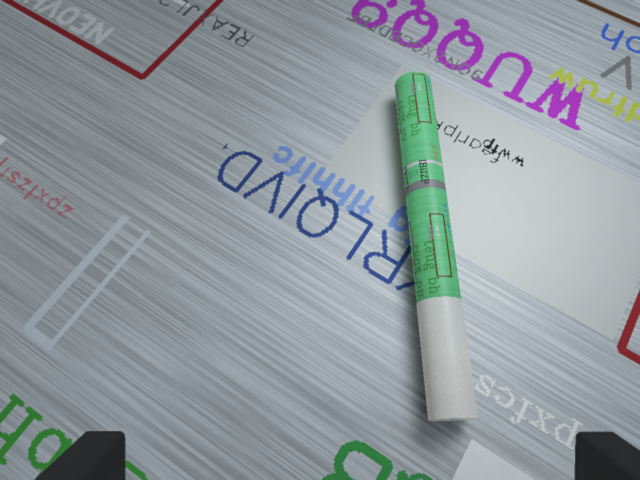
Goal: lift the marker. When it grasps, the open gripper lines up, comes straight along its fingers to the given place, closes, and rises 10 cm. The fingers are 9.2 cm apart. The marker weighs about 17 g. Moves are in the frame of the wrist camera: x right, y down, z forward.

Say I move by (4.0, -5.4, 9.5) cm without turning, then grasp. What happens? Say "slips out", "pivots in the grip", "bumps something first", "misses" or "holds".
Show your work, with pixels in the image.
Open fingertips: (320, 220) and (552, 222)
Their height above the table: 0.5 cm
Way in: clear.
The fingers overlap it by 1.4 cm from their tips.
Width at the pads: 1.5 cm
Once gripped, the pads press on it head-on.
Weight: about 17 g
Center of mass: (430, 228)
The pads can hold that.
Answer: holds
